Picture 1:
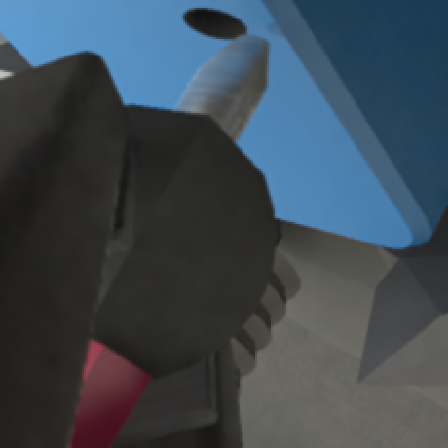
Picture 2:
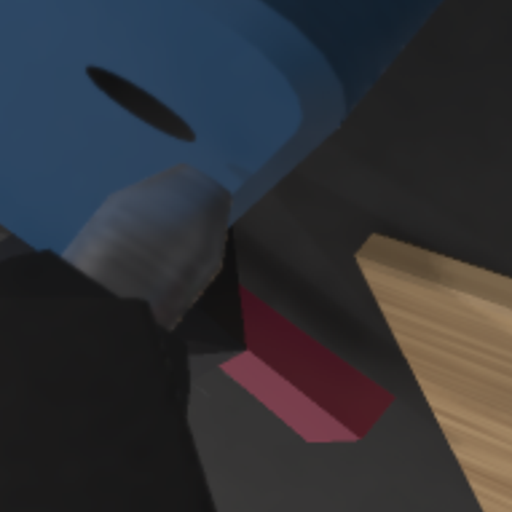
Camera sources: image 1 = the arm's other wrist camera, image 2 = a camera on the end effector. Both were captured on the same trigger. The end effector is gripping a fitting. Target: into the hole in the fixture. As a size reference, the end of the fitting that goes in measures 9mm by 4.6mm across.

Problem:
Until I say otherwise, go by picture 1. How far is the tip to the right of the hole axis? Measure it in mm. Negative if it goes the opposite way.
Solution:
4.4
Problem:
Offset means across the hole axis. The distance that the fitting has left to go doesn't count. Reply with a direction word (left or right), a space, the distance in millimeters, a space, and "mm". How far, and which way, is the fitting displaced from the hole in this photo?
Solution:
right 4.4 mm
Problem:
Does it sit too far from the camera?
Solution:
No.
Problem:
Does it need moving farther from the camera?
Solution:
Yes.
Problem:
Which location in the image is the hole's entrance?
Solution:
(214, 23)
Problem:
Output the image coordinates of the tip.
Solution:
(253, 41)
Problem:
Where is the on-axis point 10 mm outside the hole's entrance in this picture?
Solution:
(164, 95)
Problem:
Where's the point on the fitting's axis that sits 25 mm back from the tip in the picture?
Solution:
(128, 257)
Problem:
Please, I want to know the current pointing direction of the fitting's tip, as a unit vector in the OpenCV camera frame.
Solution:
[0.48, -0.82, 0.31]
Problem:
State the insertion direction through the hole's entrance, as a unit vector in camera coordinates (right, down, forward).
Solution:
[0.52, -0.78, 0.34]
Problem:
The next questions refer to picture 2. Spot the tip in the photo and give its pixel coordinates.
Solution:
(206, 180)
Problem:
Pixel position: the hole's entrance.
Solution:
(139, 103)
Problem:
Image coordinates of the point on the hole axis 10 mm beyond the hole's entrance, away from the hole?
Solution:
(55, 204)
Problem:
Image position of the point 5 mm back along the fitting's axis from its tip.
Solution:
(163, 233)
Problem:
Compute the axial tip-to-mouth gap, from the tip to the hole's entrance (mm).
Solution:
2.0 mm
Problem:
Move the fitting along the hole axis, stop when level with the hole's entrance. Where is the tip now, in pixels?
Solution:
(223, 159)
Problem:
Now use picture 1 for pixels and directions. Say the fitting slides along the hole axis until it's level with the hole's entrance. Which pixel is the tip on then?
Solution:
(262, 27)
